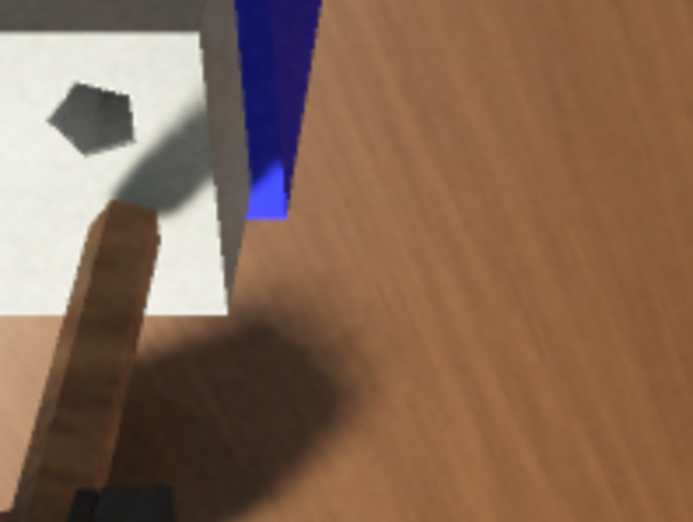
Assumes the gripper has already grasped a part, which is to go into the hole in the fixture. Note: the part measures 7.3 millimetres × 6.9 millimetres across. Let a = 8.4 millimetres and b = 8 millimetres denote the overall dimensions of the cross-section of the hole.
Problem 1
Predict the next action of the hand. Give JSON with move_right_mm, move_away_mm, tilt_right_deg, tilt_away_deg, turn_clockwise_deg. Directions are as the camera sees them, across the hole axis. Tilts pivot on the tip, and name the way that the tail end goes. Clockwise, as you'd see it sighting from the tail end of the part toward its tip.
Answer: {"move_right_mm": -6.1, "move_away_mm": -10.1, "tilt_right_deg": -2, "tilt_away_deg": -5, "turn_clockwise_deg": 0}
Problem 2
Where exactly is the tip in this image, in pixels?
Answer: (127, 225)
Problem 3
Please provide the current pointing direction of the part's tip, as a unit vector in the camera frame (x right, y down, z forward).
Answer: [0.00, -0.56, 0.83]
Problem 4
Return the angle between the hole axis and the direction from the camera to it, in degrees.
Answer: 39°
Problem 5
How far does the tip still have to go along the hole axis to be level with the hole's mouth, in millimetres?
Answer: 2 mm
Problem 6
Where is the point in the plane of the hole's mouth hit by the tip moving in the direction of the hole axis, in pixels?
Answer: (131, 211)
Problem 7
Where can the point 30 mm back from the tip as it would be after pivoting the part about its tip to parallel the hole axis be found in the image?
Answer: (58, 465)
